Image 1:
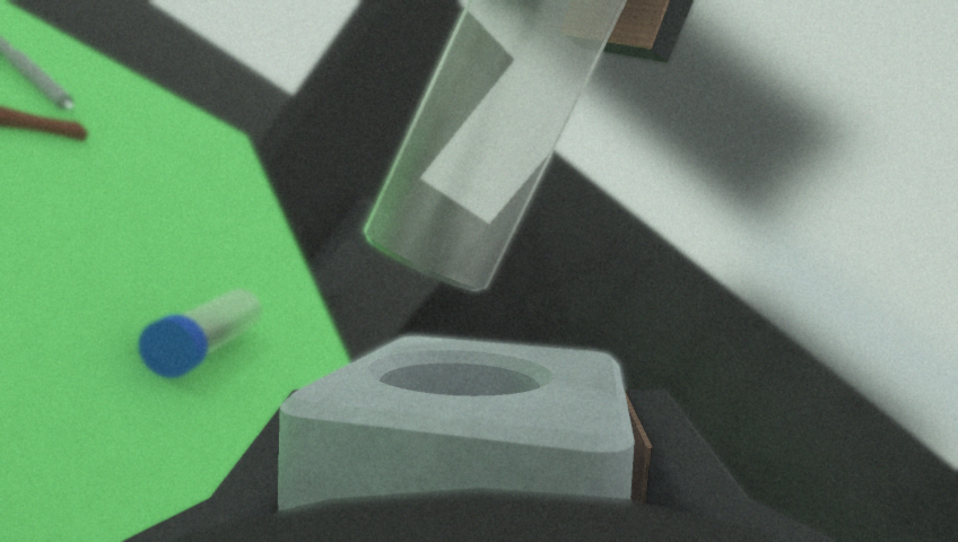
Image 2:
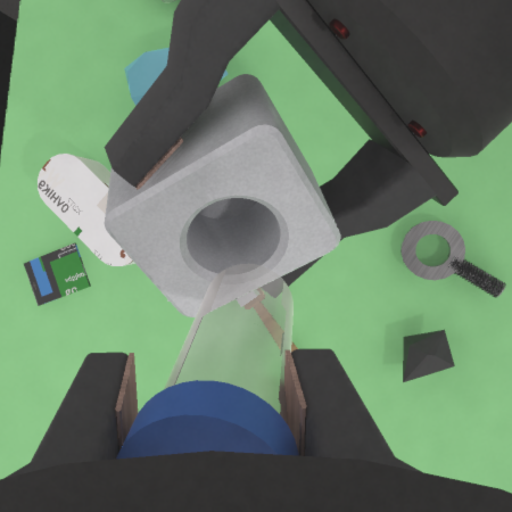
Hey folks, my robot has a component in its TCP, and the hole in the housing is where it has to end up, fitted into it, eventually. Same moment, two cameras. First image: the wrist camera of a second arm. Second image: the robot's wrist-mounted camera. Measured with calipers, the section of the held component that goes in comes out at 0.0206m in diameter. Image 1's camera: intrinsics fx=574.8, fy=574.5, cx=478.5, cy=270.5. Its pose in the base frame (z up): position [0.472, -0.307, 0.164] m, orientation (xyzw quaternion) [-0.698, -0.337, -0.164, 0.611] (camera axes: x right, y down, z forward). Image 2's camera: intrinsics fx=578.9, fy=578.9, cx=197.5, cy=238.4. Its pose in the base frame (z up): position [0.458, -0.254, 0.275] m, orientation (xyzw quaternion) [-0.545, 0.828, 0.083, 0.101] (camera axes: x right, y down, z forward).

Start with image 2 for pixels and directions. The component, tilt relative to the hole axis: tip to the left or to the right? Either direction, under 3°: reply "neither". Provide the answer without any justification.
Right
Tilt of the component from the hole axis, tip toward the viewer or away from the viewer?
Away
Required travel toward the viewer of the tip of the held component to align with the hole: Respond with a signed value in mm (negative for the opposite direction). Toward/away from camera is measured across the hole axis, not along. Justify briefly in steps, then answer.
Image 2: tip at (249, 303), hole at (234, 242)
Image 1: tip at (423, 264), hole at (460, 369)
Let g be the gap along the axis, d the offset away from image 2's camera, and s the offset to the right in image 2
s ≈ 0.8 mm
In image 2 it looks 14.8 mm out along the axis: 0.6 g + 0.8 d = 14.8
In image 1 it looks 15.6 mm out along the axis: 0.97 g + 0.13 d - 0.2 s = 15.6
Solving: g = 15.3 mm, d = 7.0 mm
Answer: 7.0
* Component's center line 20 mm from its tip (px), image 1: (480, 143)
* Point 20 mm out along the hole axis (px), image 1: (466, 234)
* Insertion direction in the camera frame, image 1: [-0.05, 1.00, 0.07]
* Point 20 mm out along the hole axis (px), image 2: (244, 295)
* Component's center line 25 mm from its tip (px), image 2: (236, 354)
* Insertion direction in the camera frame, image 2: [-0.06, -0.58, 0.81]
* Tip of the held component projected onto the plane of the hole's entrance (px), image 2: (241, 263)
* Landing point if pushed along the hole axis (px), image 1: (419, 362)
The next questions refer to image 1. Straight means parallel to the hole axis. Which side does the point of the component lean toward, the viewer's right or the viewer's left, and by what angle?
The viewer's left, 23°
